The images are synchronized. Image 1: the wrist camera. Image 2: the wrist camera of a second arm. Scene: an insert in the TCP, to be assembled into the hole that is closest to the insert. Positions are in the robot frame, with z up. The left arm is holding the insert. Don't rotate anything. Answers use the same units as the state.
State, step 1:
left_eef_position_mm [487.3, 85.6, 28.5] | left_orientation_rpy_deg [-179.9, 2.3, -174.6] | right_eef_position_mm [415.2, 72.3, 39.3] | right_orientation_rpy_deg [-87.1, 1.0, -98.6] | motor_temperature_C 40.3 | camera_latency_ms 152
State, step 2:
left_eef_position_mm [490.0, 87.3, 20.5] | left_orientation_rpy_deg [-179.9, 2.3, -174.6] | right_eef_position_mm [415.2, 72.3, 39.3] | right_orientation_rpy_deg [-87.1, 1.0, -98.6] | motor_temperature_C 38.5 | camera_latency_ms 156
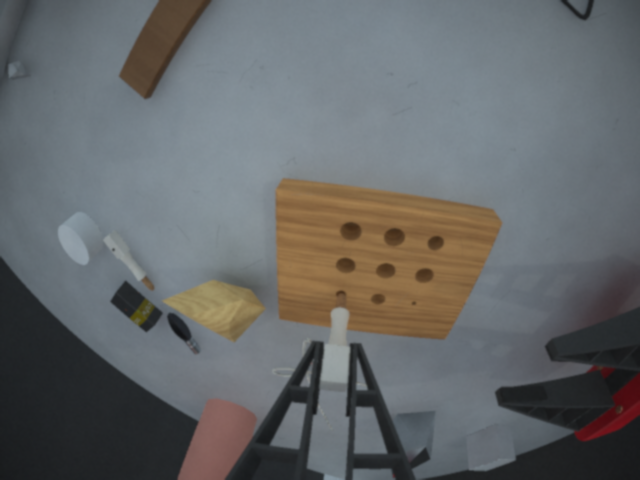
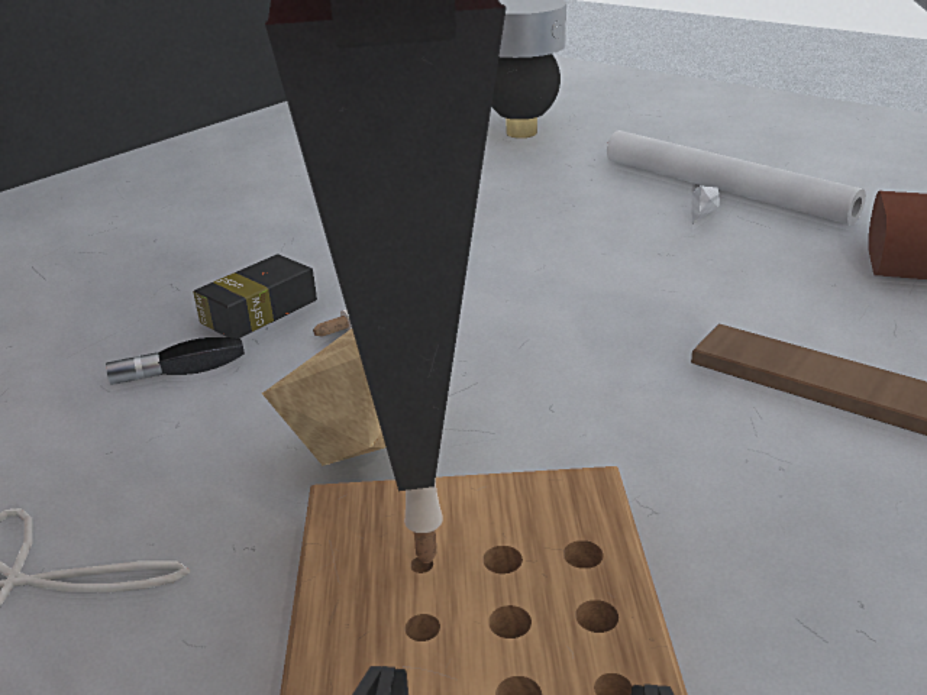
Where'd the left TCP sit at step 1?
[487.3, 85.6, 28.5]
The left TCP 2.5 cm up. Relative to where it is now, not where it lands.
[0.0, 0.0, 25.0]
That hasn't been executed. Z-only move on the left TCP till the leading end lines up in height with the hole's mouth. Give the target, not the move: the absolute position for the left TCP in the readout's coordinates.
[490.0, 87.3, 18.7]
